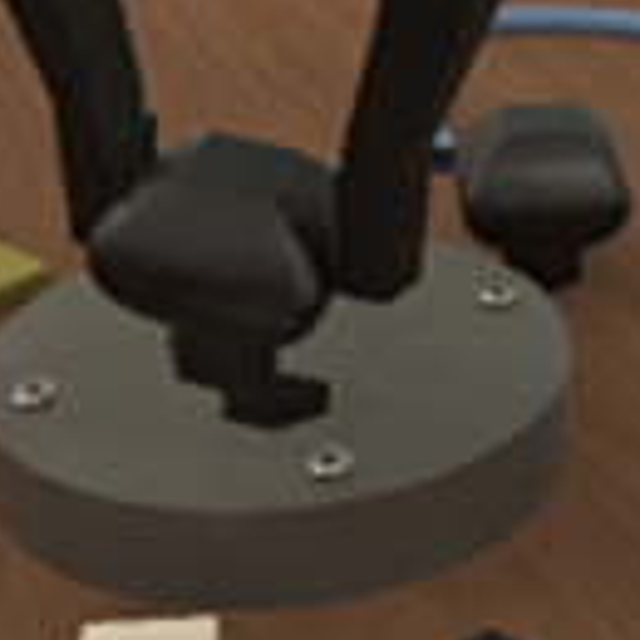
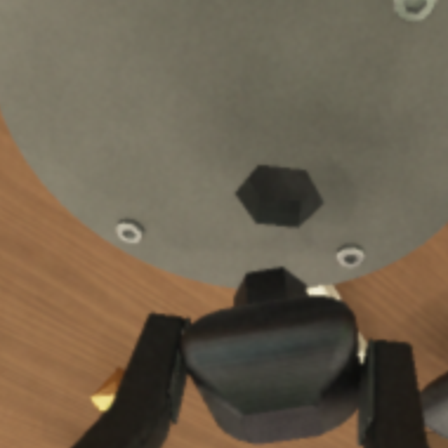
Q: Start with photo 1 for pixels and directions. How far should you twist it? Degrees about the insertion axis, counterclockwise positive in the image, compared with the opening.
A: -12.6

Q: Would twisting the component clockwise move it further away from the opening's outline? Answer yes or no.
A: No

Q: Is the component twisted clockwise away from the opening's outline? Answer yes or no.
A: No

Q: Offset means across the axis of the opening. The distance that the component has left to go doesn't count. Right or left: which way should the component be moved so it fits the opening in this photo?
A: right

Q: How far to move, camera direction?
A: 10.8 mm away from the camera.

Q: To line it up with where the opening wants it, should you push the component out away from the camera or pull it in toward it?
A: Push out

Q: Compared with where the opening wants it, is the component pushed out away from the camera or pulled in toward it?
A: Pulled in

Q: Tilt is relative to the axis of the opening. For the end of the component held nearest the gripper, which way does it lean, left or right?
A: right

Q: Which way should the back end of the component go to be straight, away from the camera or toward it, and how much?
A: Away from the camera, 5.0 degrees.

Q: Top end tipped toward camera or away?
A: toward
